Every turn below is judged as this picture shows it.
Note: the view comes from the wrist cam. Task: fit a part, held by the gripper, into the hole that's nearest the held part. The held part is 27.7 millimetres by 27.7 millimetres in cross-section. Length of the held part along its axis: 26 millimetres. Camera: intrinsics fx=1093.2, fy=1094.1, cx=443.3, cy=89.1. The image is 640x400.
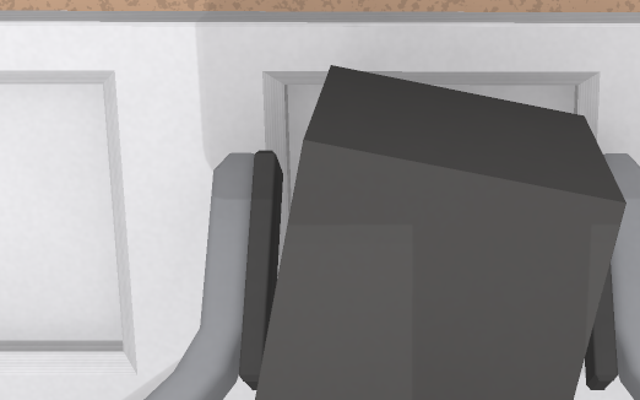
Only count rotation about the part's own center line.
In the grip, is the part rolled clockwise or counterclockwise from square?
clockwise
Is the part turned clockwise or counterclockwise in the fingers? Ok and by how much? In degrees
12 deg clockwise
